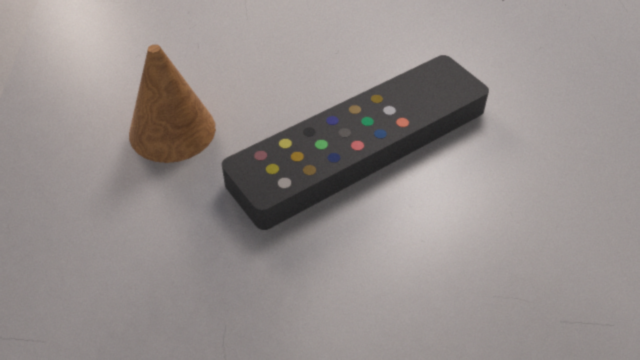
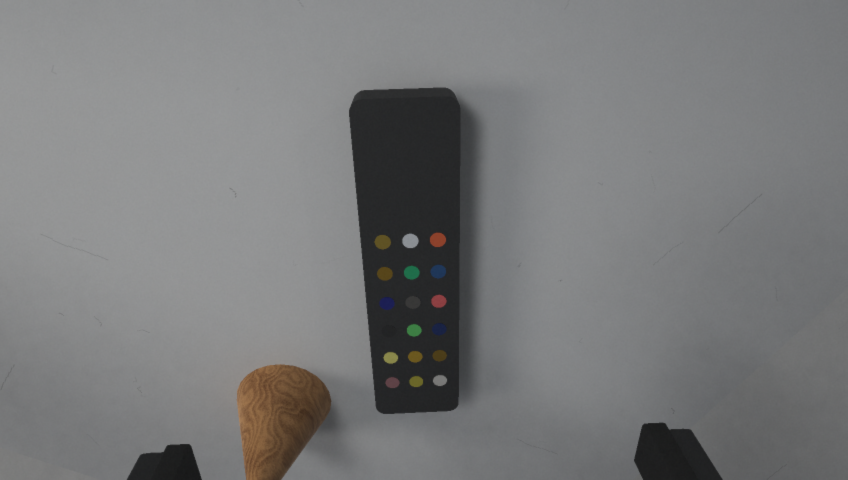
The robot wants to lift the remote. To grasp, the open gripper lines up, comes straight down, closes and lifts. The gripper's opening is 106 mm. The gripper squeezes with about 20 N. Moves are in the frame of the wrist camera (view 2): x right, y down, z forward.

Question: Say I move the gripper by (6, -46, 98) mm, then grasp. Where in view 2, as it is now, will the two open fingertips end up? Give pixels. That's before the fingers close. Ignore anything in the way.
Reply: (310, 256) and (557, 247)

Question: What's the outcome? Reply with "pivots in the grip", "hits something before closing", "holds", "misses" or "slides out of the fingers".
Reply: misses

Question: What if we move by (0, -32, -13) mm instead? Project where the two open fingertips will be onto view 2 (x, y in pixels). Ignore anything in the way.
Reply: (171, 340) and (660, 320)
